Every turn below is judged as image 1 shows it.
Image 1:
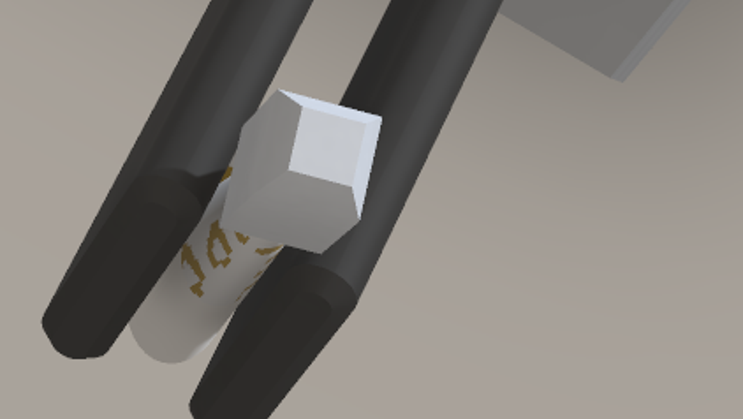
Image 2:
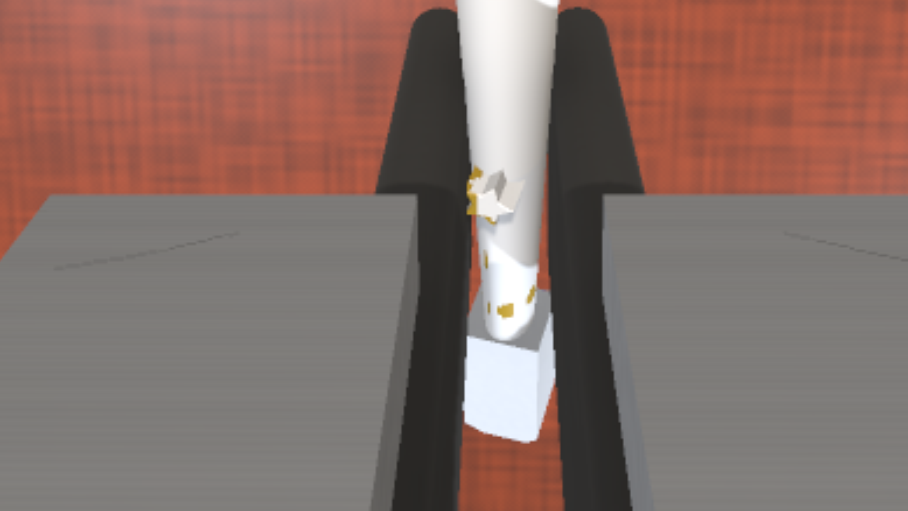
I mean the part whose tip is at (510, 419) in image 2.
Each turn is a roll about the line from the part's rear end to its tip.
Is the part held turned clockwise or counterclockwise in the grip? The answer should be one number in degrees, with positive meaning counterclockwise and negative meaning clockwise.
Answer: 15.6
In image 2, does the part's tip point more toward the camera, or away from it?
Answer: Away
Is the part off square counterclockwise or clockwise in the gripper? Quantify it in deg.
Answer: Counterclockwise, 15.6 degrees
